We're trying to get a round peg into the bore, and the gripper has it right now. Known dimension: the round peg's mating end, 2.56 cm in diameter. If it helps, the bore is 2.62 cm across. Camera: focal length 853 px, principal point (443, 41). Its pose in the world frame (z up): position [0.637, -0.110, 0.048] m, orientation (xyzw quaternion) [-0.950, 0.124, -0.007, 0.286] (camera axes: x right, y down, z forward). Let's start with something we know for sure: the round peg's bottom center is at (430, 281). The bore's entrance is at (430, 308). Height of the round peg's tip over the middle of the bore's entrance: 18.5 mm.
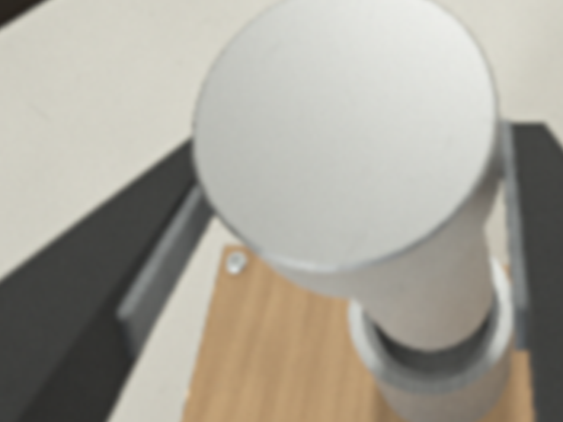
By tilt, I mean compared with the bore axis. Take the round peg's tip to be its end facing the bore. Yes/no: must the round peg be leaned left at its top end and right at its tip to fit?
no
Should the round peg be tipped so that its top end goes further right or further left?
right
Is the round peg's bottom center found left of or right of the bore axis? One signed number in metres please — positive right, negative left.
+0.001
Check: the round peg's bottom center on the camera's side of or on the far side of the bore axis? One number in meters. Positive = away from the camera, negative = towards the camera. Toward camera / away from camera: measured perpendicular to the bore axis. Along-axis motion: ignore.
0.000
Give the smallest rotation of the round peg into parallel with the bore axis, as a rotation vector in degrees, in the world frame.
[-5, 3, 0]
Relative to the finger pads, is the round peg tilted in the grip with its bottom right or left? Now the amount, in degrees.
Right, 2.2°
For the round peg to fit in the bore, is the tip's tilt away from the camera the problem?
Yes
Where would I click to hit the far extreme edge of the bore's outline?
(417, 251)
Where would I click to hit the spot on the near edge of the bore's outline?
(445, 369)
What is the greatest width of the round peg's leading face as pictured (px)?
132 px
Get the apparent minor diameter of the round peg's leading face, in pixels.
127 px
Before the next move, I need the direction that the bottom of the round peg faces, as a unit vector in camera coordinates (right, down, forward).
[0.10, 0.46, 0.88]
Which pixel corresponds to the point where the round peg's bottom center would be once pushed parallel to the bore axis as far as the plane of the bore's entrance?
(436, 308)
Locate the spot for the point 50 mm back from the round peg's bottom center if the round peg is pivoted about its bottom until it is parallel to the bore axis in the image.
(406, 178)
